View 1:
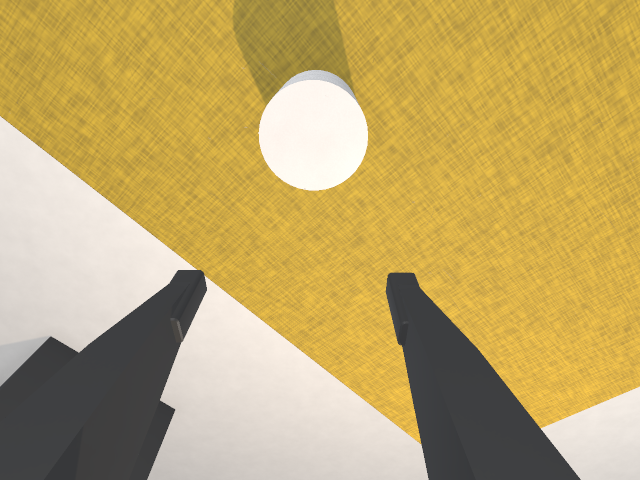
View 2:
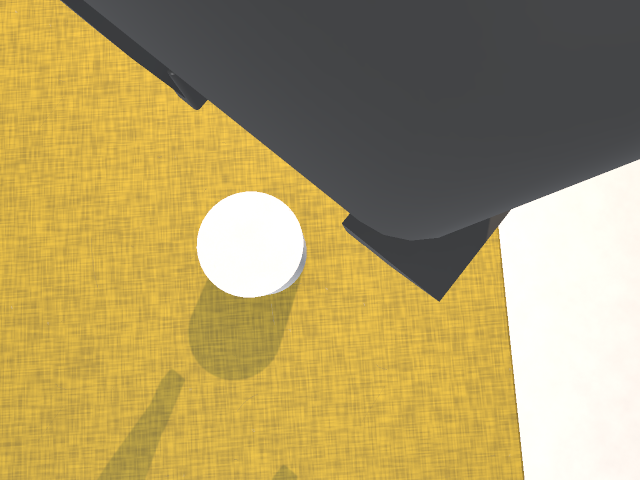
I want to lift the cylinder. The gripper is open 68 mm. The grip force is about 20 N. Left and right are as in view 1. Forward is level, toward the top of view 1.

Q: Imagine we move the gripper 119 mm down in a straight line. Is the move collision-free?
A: Yes.
